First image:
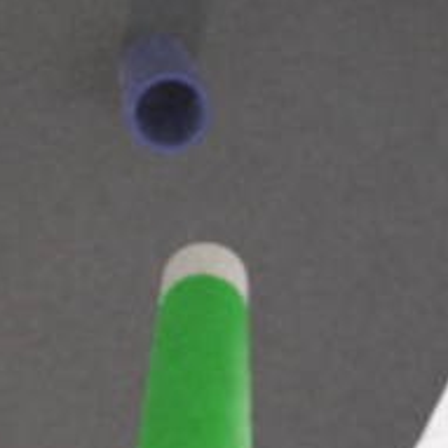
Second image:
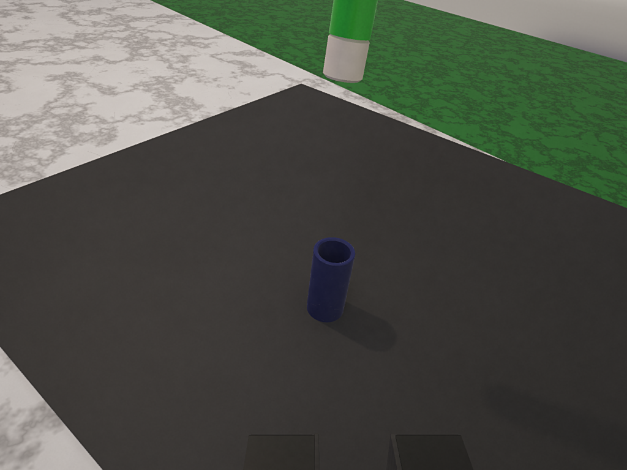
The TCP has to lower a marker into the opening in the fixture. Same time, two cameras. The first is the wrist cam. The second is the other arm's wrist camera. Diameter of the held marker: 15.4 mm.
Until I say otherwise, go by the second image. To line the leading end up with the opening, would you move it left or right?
right
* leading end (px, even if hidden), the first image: [204, 279]
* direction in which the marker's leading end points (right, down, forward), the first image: [0.14, -0.43, 0.89]

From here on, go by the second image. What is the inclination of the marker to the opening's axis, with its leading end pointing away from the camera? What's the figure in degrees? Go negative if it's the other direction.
-8
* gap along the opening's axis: 86.4 mm

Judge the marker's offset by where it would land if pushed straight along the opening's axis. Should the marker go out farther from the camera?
No

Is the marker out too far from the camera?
Yes
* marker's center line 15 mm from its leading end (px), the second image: [349, 35]
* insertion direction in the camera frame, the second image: [-0.09, 0.76, 0.64]
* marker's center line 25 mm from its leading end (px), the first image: [201, 340]
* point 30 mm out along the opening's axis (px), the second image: [342, 203]
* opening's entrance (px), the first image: [169, 113]
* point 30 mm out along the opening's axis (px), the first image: [180, 147]
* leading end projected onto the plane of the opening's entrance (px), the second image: [319, 245]

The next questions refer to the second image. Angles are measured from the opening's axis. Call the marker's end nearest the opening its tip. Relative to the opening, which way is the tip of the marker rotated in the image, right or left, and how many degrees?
Left, 2 degrees
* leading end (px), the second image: [342, 78]
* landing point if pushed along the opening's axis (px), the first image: [166, 144]
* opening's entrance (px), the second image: [334, 250]
